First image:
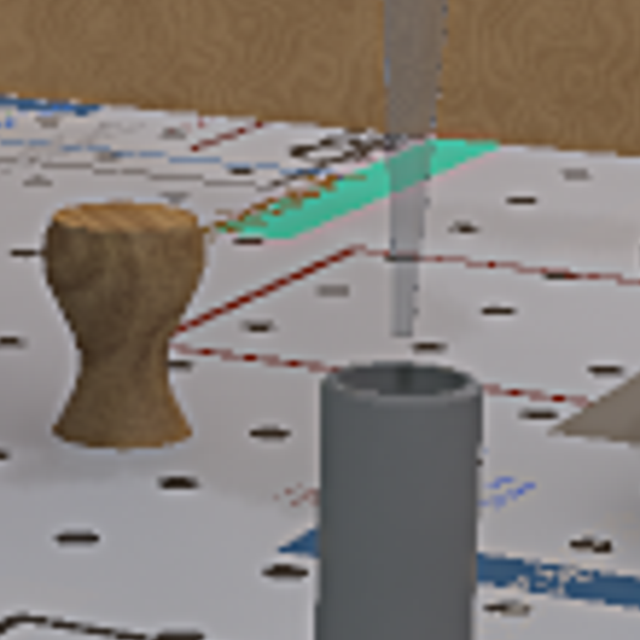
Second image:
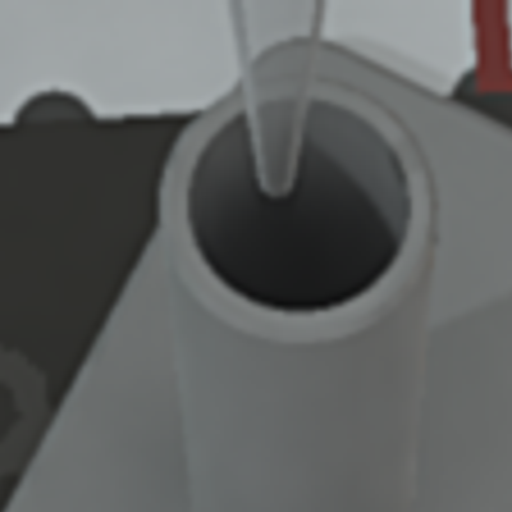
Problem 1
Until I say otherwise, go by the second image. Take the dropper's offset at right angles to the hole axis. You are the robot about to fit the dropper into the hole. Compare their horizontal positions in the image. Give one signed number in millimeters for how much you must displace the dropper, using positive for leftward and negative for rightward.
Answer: -1.0 mm

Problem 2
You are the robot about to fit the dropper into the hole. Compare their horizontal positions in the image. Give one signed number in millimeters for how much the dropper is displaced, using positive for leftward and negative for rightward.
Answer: +1.0 mm
